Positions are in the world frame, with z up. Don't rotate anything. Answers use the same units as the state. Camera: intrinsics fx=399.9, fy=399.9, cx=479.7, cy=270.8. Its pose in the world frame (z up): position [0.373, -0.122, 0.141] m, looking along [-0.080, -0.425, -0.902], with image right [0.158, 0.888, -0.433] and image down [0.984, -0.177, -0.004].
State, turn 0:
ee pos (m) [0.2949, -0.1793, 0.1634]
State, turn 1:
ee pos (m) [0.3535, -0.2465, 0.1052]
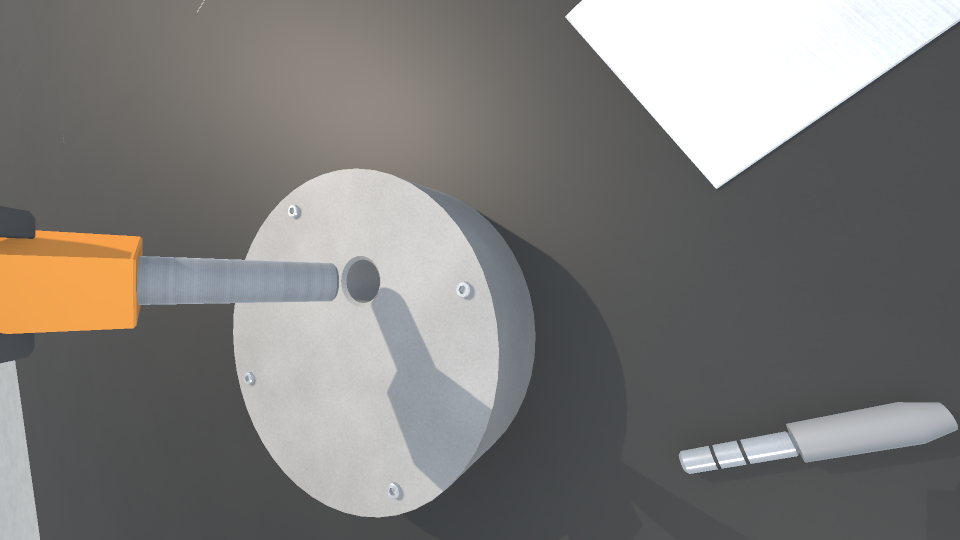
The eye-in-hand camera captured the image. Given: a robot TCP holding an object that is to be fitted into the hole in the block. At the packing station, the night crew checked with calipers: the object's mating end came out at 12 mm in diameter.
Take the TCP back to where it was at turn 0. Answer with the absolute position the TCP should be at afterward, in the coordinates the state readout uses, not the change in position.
[0.2949, -0.1793, 0.1634]
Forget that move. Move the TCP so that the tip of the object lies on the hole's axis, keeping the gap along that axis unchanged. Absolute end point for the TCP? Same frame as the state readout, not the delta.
[0.3533, -0.2476, 0.1052]
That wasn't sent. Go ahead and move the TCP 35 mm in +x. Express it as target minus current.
[0.0350, 0.0000, 0.0000]
